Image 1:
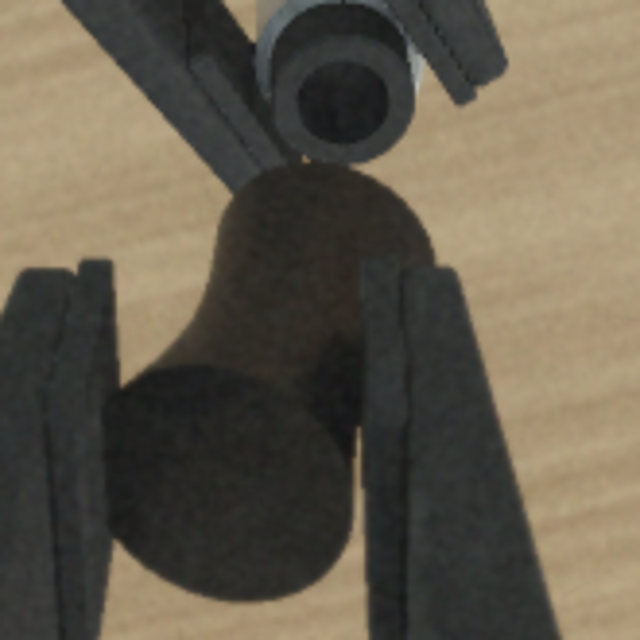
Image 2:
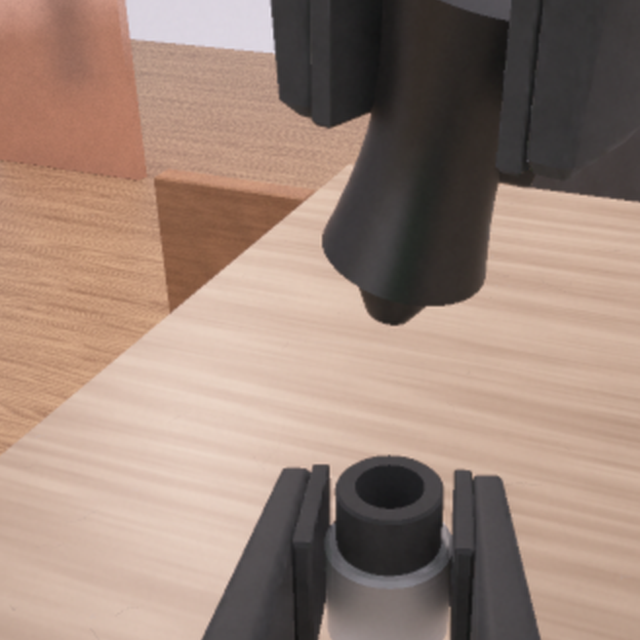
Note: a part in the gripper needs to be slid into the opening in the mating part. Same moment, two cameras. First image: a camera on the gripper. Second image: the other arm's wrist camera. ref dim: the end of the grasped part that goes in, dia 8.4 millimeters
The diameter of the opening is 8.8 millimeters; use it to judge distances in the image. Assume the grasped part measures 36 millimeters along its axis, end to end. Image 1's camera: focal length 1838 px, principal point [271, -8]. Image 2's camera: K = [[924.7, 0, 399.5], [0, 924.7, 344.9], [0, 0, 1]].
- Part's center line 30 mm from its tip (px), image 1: [245, 430]
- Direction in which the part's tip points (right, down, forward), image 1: [0.26, -0.35, 0.90]
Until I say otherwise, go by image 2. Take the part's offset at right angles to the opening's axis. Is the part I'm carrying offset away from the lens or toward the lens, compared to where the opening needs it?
It's offset toward the lens.
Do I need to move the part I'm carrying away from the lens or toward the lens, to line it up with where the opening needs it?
I need to move it away from the lens.
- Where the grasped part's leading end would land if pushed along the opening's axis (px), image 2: [385, 496]
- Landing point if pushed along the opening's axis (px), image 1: [335, 84]
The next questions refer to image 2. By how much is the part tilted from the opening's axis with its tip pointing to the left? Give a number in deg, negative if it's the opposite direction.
12
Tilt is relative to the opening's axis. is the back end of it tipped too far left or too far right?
right
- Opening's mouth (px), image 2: [389, 486]
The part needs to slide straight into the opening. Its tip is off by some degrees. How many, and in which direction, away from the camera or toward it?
9 degrees, away from the camera.
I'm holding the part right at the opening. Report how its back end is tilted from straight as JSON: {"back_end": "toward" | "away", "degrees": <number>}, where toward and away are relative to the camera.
{"back_end": "toward", "degrees": 9}
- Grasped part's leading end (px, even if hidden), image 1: [346, 219]
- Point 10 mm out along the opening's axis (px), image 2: [390, 420]
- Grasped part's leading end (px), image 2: [388, 310]
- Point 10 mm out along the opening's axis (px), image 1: [347, 151]
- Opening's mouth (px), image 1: [343, 103]
